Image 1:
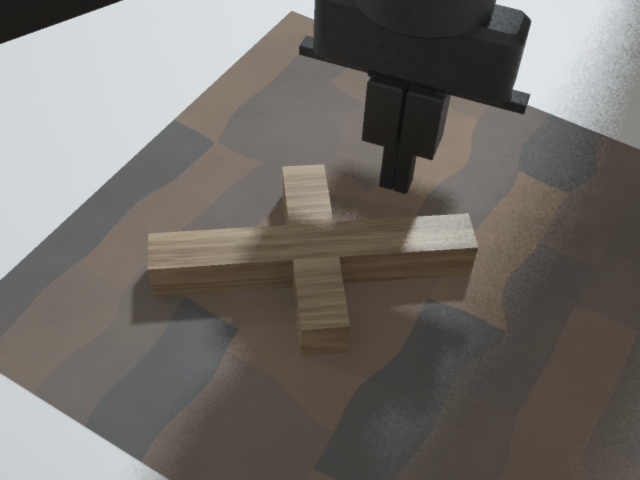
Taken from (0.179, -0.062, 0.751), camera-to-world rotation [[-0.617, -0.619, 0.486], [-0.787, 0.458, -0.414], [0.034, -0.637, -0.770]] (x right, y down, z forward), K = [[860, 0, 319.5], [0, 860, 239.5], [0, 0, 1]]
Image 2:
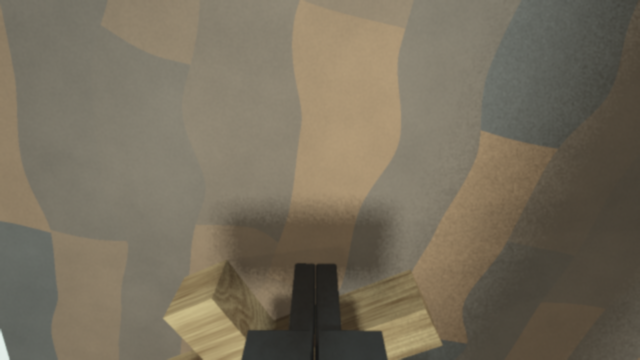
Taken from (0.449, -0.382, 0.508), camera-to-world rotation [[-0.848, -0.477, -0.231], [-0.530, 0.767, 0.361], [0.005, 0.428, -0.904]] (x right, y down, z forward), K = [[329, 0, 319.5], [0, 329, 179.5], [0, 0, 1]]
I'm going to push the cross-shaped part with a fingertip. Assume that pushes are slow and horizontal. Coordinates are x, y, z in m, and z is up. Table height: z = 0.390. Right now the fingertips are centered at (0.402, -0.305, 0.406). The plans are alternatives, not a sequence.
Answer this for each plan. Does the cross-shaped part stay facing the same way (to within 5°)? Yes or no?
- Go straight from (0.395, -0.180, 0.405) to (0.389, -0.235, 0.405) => Yes
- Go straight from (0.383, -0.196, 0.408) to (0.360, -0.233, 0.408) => No
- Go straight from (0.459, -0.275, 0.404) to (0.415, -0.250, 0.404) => Yes
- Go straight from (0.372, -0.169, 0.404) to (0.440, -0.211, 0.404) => No
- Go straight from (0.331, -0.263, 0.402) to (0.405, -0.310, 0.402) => No
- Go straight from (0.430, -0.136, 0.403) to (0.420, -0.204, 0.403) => No
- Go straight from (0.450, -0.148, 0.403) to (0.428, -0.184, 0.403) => Yes
